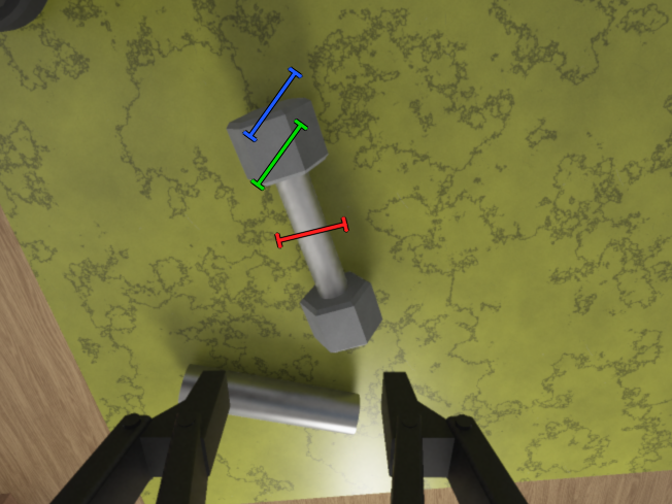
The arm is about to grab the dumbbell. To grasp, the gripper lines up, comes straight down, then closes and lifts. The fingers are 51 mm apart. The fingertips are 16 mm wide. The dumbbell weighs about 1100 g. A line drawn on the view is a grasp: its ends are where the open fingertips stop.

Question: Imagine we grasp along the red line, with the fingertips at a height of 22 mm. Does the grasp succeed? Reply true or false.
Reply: true
